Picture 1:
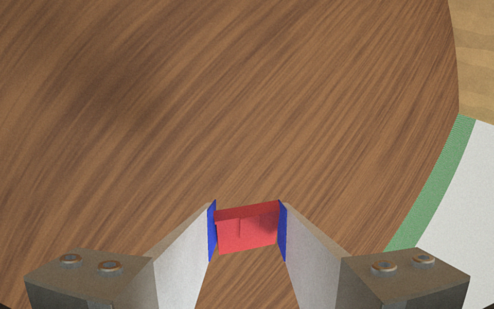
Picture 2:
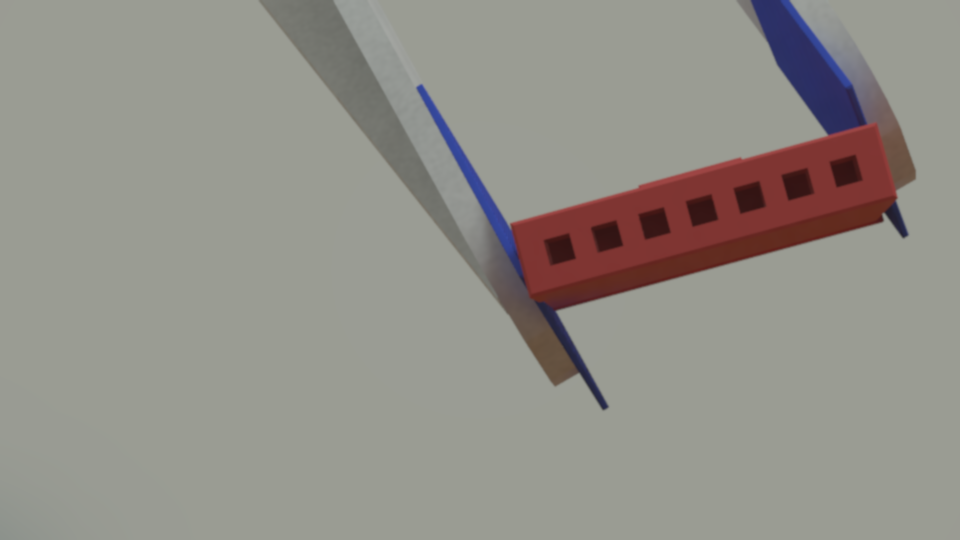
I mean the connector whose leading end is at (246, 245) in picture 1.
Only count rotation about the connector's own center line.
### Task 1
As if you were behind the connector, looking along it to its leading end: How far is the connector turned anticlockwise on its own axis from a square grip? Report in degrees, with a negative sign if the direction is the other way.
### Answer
15
